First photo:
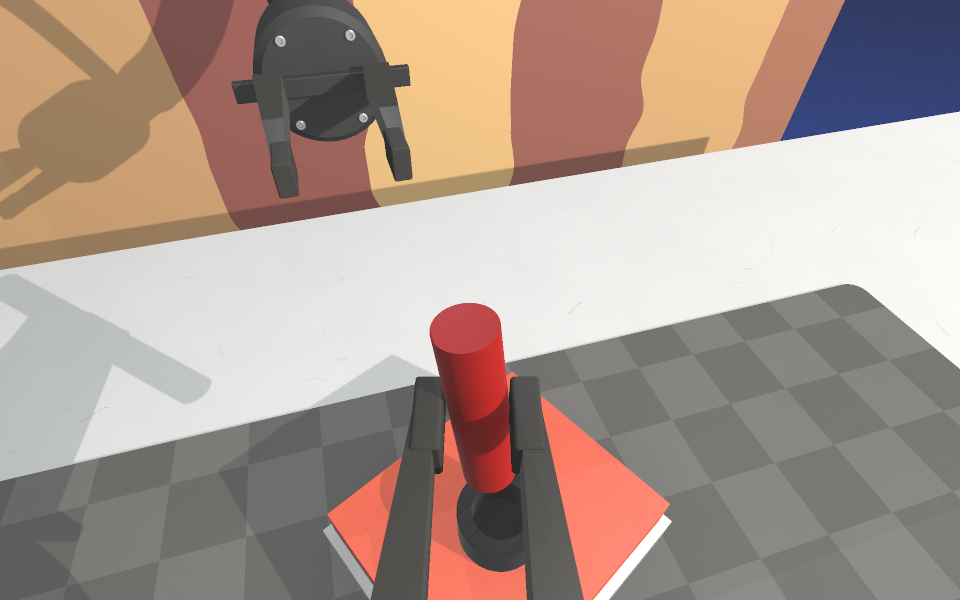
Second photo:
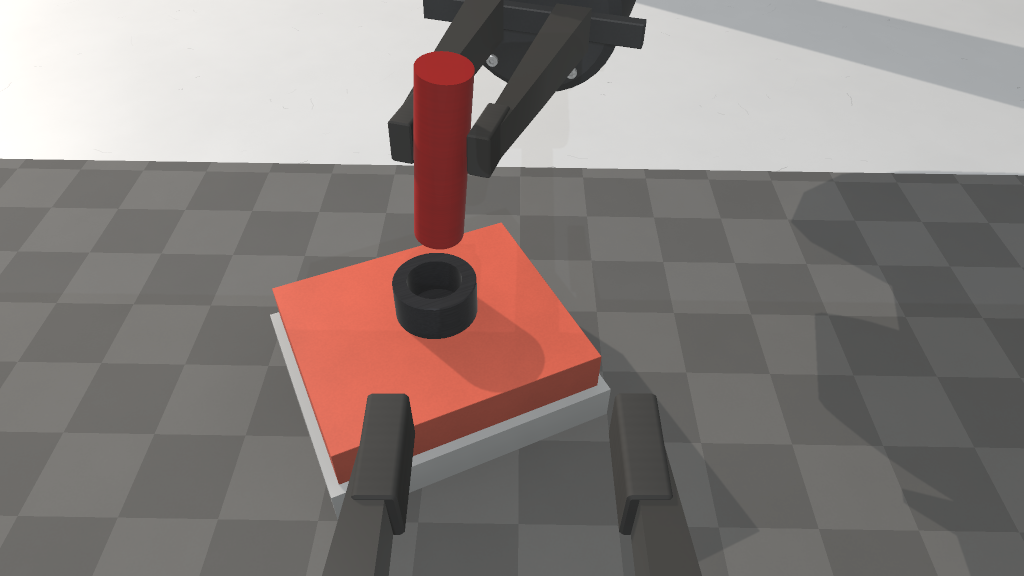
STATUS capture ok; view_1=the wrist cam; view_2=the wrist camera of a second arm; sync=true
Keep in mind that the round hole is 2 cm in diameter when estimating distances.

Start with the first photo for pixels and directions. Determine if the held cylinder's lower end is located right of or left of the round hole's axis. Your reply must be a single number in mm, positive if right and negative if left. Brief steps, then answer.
Tip at (489, 468), round hole at (500, 509)
Gap along the axis ≈ 25.3 mm
Pushed straight in, it lands at (488, 502)
Its miss has a component of 13.1 px left
Scale that way ≈ 2.9 px/mm
Offset = 13.1 / 2.9 = 4.5 mm
Final answer: -4.5
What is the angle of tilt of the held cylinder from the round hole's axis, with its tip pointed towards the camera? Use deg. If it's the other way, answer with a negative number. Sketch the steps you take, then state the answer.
Tip at (489, 468)
50 mm back along its center line: (471, 361)
If it were straight, that would be at (493, 370)
The difference has a component of 8.3 px farther from the camera
At about 3.29 px/mm, that's 8.3 / 3.29 = 2.5 mm
Its back end leans asin(2.5 / 50) = 3° that way, so its tip points closer to the camera
Final answer: 3
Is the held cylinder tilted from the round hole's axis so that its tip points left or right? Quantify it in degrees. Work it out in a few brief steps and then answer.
Tip at (489, 468)
50 mm back along its center line: (471, 361)
If it were straight, that would be at (493, 370)
The difference has a component of 22.9 px left
At about 4.11 px/mm, that's 22.9 / 4.11 = 5.6 mm
Its back end leans asin(5.6 / 50) = 6° that way, so its tip points right
Final answer: Right, 6°
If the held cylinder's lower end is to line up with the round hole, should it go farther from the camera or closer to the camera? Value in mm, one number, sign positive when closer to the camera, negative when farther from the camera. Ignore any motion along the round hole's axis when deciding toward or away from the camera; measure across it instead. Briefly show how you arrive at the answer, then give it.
The first photo: tip at (489, 468), round hole at (500, 509)
The second photo: tip at (439, 231), round hole at (434, 279)
Let g be the gap along the axis, d the offset away from the first photo's camera, and s the offset to the right in the first photo
s ≈ -4.5 mm
In the first photo it looks 11.6 mm out along the axis: 0.38 g + 0.92 d + 0.03 s = 11.6
In the second photo it looks 15.8 mm out along the axis: 0.74 g - 0.59 d + 0.33 s = 15.8
Solving: g = 25.2 mm, d = 2.3 mm
Final answer: 2.3
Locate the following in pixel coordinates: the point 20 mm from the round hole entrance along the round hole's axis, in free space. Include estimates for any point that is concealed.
(502, 483)
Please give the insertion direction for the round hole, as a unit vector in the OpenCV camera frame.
[0.00, 0.70, 0.71]
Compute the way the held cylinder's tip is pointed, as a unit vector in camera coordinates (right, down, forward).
[0.11, 0.74, 0.67]
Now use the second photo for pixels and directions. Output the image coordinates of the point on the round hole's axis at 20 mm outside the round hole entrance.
(430, 236)
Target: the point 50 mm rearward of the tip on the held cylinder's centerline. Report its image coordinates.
(442, 105)
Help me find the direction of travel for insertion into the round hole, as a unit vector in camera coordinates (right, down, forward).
[-0.01, 0.72, 0.69]
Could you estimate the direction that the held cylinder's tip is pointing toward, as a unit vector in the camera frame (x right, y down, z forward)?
[-0.10, 0.66, 0.75]
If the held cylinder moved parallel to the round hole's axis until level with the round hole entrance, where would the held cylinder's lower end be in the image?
(443, 286)
